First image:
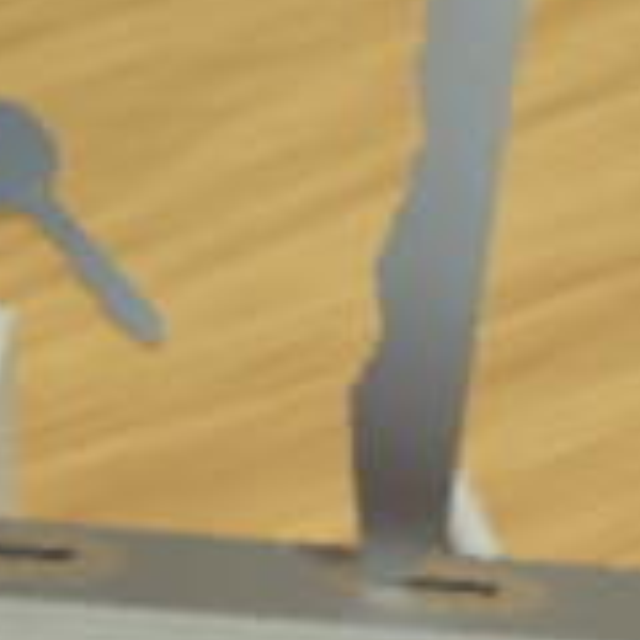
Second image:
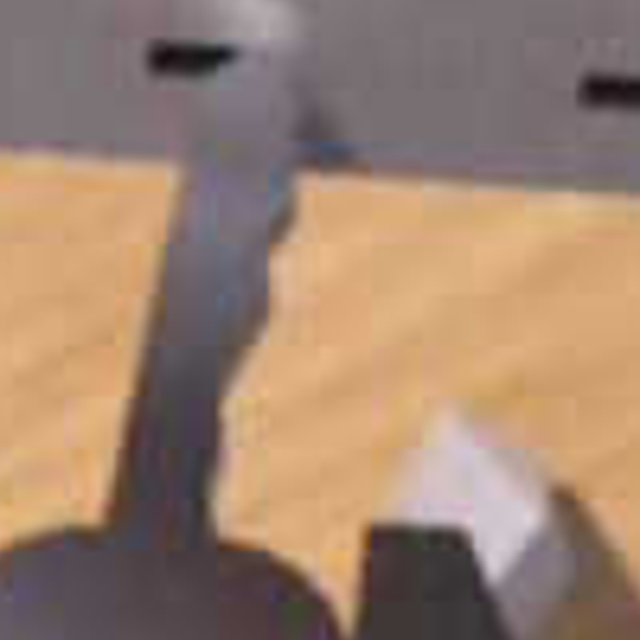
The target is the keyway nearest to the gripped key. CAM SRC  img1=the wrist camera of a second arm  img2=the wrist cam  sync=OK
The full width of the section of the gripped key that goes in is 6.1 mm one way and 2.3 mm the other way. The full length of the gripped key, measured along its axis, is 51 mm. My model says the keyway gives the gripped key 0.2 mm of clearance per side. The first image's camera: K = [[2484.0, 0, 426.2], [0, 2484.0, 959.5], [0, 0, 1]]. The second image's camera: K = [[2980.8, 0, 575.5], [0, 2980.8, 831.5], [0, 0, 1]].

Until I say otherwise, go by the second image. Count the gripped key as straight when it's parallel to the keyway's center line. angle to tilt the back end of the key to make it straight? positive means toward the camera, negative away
-2°
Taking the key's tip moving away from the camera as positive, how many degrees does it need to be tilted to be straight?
-2°
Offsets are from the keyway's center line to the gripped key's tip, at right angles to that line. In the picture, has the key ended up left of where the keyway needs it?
No
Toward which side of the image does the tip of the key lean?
Right
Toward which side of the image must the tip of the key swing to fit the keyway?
Left
